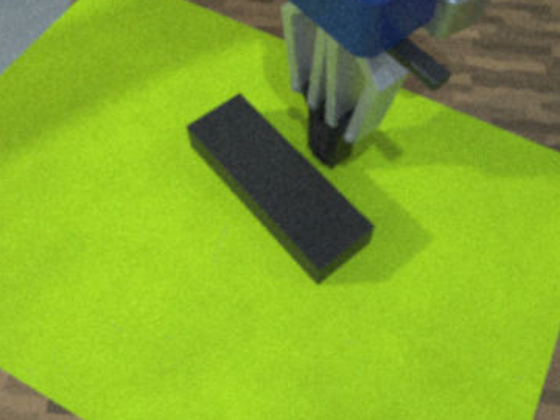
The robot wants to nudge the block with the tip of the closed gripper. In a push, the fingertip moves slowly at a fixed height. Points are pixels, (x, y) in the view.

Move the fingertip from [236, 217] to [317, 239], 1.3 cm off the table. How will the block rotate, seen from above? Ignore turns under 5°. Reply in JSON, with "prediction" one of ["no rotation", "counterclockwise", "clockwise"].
{"prediction": "counterclockwise"}
